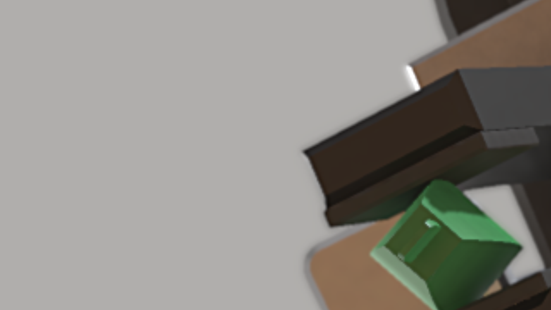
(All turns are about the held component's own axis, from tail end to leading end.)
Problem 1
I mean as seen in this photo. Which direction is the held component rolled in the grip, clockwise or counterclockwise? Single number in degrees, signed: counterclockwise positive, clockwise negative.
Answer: 25.6
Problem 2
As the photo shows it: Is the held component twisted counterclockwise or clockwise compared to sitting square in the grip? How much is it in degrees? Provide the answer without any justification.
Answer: counterclockwise, 25.6 degrees
